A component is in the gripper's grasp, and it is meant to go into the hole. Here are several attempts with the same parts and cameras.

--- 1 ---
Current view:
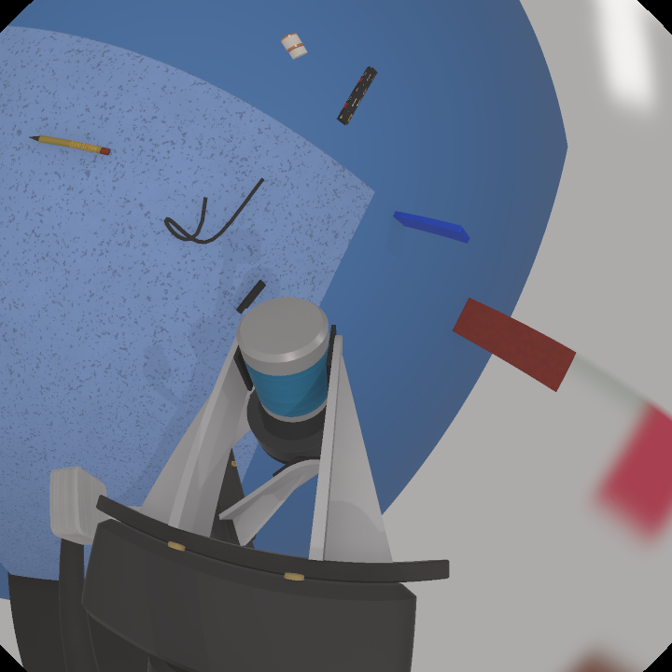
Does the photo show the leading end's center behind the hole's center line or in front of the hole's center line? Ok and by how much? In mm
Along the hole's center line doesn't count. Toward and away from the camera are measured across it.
0.3 mm behind
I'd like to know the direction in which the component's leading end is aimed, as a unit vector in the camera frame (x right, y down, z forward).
[0.01, 0.70, 0.72]

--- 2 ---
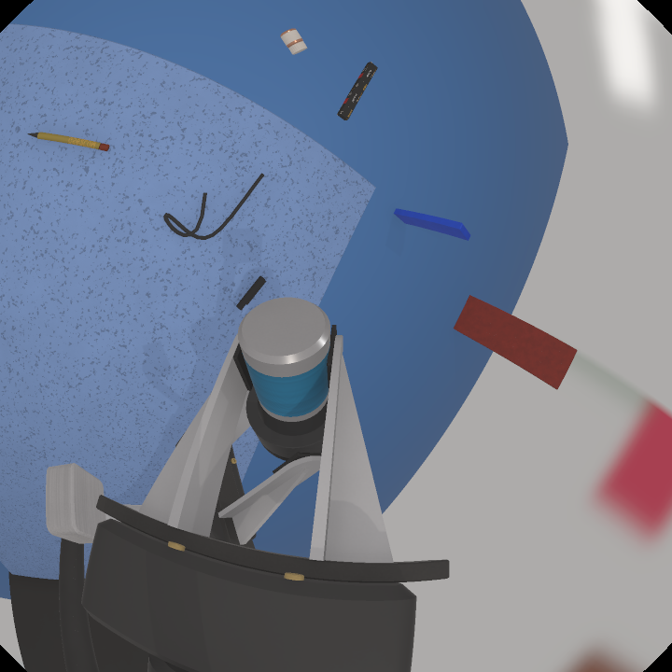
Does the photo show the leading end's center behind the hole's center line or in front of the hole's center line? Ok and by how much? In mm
0.9 mm behind
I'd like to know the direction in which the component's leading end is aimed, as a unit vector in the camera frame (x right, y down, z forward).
[-0.03, 0.68, 0.73]

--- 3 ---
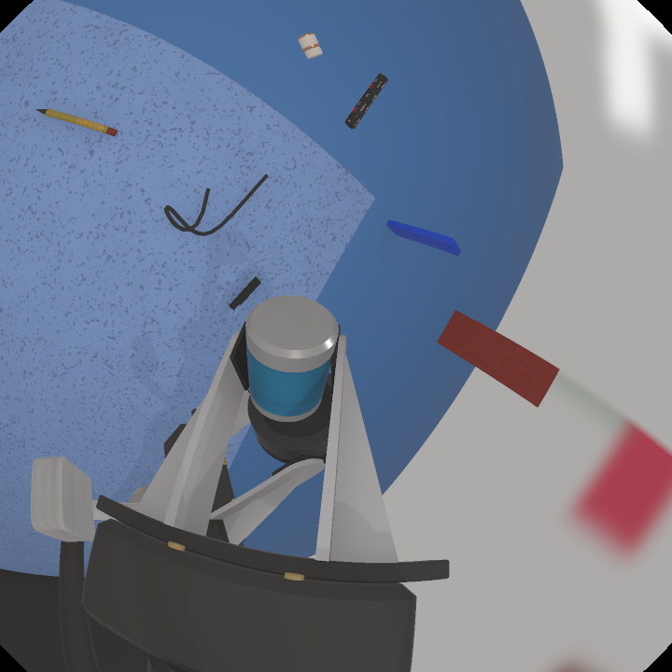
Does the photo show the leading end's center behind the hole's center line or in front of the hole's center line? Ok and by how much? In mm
1.4 mm behind
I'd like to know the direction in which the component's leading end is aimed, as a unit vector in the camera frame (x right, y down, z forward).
[-0.18, 0.72, 0.67]

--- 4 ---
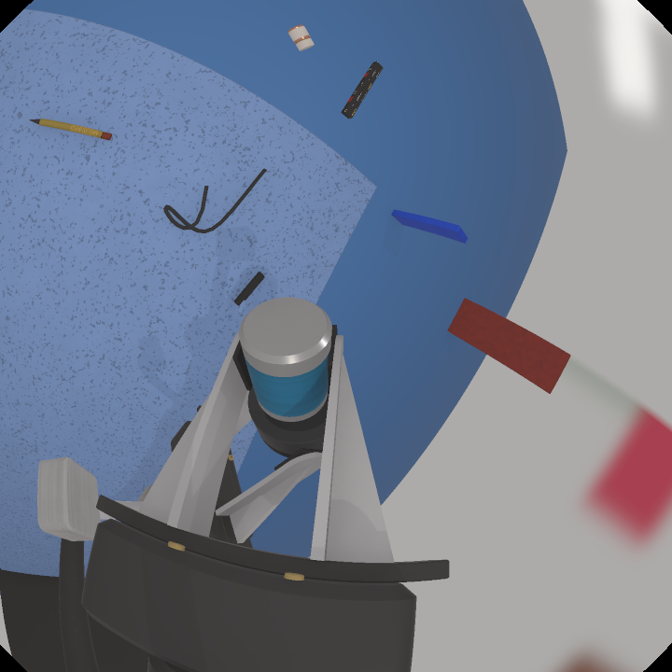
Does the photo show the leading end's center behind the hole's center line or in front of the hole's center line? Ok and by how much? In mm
1.1 mm behind
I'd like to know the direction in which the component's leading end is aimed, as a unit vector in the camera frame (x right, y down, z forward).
[-0.06, 0.68, 0.73]

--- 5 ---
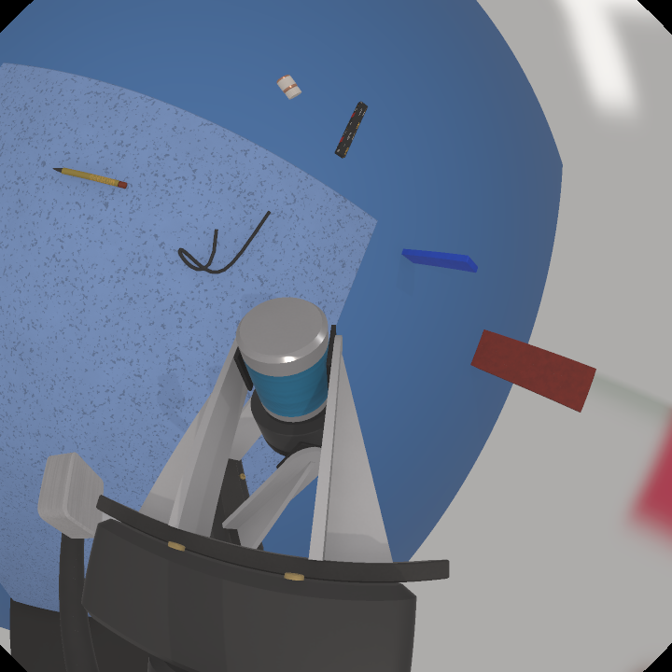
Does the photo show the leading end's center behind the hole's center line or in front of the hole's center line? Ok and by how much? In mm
3.0 mm in front
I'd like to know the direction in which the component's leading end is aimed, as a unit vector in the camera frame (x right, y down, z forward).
[0.02, 0.69, 0.72]

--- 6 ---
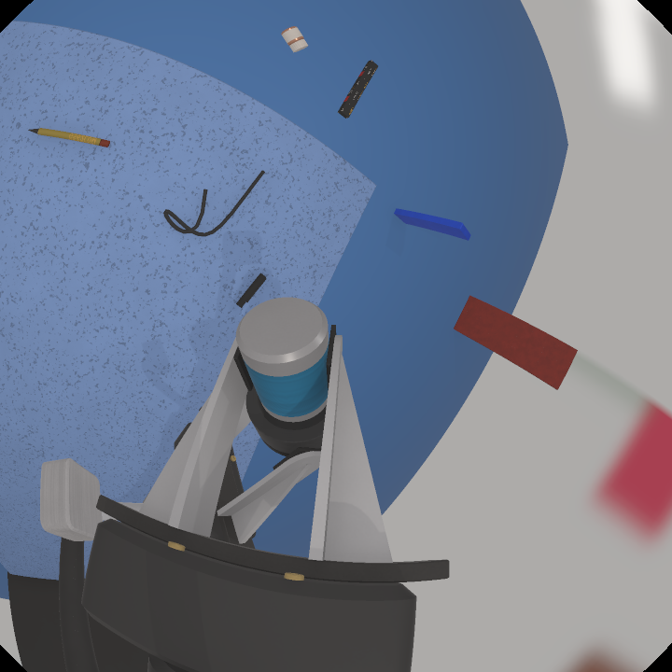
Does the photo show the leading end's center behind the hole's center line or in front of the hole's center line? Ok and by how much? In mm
0.0 mm
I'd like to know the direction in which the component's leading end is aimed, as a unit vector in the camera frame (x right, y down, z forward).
[0.02, 0.69, 0.72]

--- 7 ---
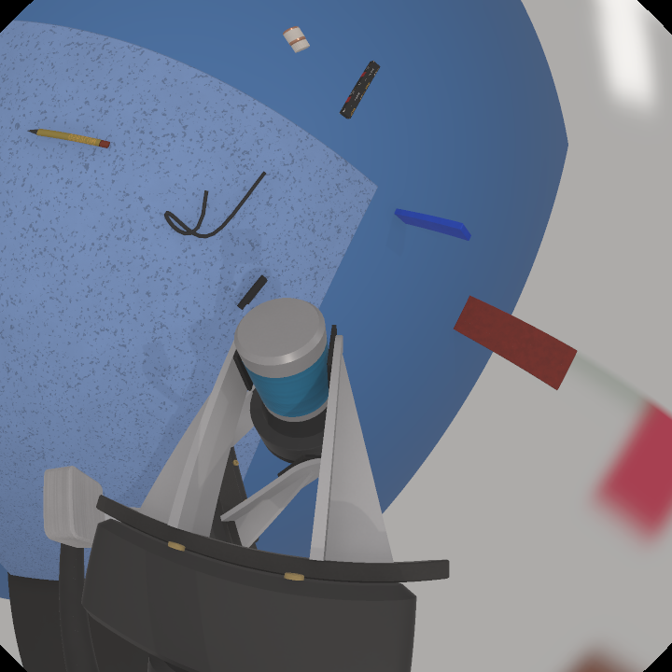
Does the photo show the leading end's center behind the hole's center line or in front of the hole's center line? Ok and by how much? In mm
3.6 mm behind
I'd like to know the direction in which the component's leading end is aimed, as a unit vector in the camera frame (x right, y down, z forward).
[0.06, 0.68, 0.73]

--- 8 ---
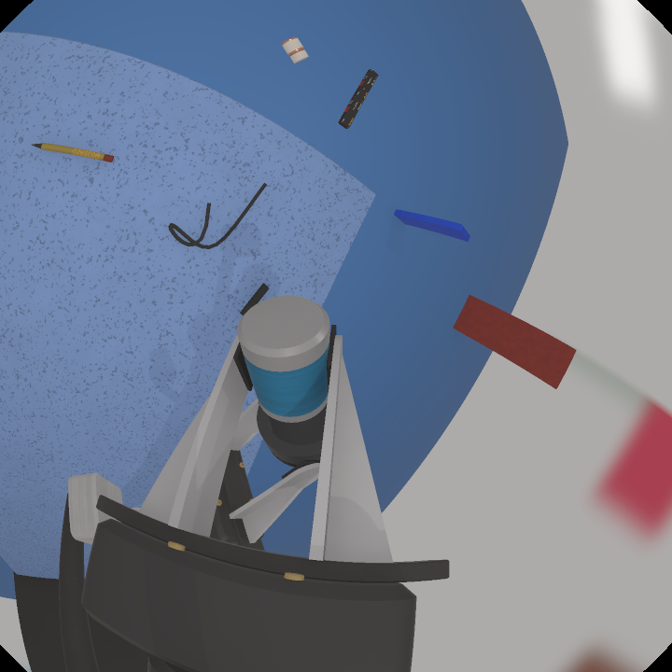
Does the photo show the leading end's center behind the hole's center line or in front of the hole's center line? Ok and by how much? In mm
1.8 mm in front
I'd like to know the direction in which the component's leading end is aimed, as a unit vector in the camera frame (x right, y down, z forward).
[-0.01, 0.73, 0.68]
